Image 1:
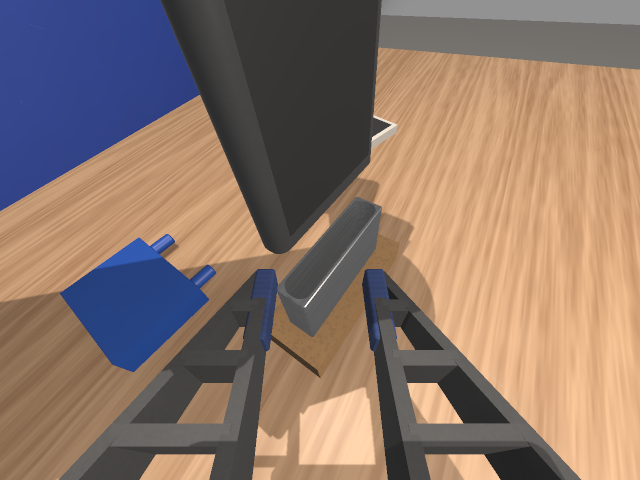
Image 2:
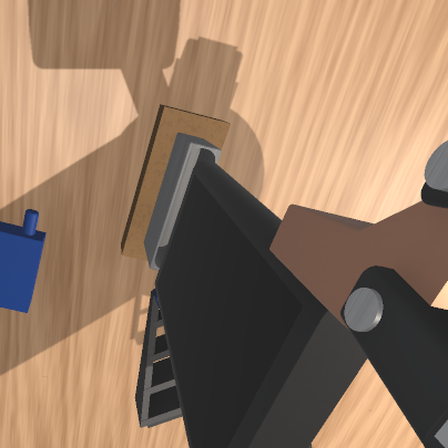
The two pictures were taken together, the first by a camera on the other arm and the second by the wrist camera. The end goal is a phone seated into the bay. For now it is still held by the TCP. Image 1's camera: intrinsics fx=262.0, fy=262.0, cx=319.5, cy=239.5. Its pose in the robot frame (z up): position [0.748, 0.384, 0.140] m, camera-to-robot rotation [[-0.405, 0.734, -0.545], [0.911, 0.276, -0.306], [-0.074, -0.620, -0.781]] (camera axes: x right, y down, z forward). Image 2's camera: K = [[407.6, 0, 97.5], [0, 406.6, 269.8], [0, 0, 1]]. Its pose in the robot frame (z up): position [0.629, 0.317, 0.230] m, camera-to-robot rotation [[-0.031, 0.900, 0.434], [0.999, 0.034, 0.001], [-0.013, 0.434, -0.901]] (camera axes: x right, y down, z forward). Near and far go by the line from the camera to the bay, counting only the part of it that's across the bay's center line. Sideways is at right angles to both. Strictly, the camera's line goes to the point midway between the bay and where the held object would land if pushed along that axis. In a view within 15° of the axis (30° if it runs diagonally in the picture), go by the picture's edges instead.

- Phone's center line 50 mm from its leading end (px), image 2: (213, 291)
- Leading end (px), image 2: (185, 231)
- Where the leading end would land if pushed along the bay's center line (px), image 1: (326, 240)

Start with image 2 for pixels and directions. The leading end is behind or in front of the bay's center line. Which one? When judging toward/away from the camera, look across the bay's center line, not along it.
In front
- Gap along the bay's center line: 25.4 mm
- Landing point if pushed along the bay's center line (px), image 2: (175, 212)
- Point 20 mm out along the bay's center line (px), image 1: (332, 210)
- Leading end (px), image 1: (322, 196)
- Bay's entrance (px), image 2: (183, 213)
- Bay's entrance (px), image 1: (334, 243)
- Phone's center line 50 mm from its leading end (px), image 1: (304, 19)
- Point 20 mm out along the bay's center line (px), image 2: (191, 228)
